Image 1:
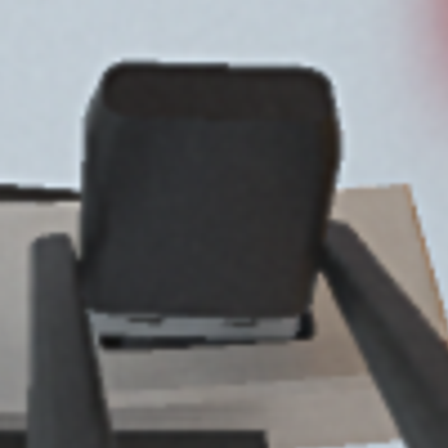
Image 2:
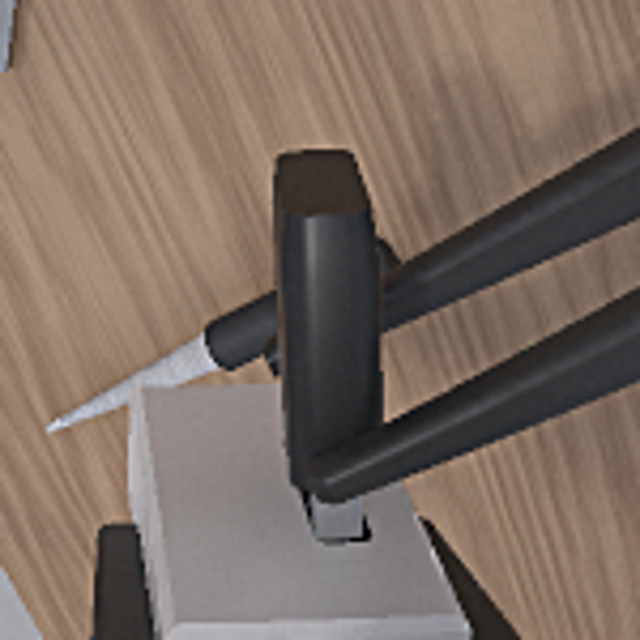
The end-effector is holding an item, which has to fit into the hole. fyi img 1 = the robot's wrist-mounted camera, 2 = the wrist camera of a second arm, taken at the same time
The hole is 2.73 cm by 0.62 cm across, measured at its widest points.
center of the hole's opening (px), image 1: x=206, y=324
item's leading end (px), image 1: x=190, y=320
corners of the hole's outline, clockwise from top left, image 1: x=98, y=310, x=307, y=298, x=315, y=337, x=102, y=350
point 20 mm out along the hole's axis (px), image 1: x=224, y=229
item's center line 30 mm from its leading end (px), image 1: x=211, y=149
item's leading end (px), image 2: x=331, y=484
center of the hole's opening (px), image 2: x=325, y=486
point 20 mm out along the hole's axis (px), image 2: x=337, y=337
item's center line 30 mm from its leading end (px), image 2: x=323, y=253
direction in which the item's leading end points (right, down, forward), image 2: [0.10, 0.95, 0.30]
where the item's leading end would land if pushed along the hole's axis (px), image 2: x=330, y=495
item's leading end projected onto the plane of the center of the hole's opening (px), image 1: x=189, y=327
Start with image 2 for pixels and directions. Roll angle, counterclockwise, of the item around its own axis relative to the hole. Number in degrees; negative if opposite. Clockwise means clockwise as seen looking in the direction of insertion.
-6
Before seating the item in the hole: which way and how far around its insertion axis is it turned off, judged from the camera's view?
clockwise 6°
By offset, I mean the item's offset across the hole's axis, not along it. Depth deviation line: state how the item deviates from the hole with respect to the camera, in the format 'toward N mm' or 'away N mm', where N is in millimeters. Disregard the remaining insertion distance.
toward 2.2 mm
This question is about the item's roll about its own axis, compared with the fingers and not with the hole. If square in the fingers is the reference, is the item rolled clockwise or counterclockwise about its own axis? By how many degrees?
clockwise, 6 degrees
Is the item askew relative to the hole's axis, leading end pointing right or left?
right
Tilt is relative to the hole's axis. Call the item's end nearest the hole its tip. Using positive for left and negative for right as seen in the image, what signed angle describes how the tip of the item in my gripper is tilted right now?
-6°
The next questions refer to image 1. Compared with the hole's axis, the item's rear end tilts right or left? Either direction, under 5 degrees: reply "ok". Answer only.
ok
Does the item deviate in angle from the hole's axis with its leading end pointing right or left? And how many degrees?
right, 1 degree
